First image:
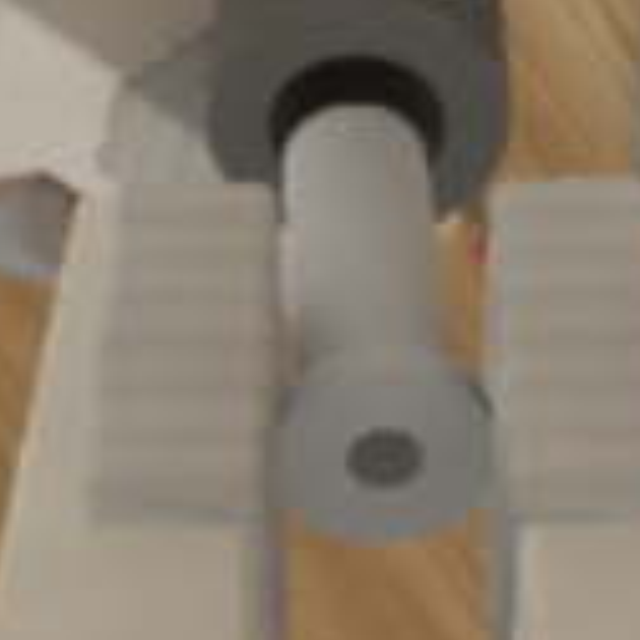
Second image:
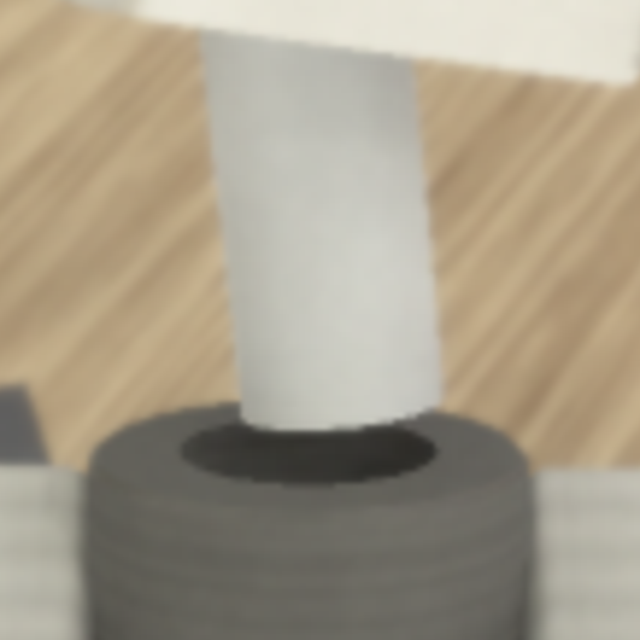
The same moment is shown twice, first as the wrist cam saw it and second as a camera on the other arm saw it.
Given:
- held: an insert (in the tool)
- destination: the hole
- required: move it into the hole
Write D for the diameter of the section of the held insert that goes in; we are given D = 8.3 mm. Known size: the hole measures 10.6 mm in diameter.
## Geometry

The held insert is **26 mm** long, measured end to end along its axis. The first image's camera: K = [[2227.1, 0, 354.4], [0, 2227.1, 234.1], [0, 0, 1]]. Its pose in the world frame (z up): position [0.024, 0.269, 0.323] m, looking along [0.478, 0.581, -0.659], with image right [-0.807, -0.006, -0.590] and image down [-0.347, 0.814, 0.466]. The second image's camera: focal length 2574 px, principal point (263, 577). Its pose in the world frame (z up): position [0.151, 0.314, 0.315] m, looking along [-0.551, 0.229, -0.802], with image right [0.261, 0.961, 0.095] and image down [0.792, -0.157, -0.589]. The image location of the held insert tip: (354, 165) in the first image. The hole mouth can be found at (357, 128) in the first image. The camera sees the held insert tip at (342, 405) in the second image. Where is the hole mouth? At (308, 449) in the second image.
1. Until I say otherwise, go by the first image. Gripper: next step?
Tilt the insert's rear end 4° left and 5° to the far side, pivoting on its tip. Shift the insert 1.4 mm to the near side. Then guide it straight in.
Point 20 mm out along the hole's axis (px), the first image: (353, 361)
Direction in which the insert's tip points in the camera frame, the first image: [-0.06, -0.57, 0.82]
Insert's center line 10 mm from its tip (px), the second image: (318, 162)
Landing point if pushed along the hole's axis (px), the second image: (342, 447)
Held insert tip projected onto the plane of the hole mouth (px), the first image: (354, 147)
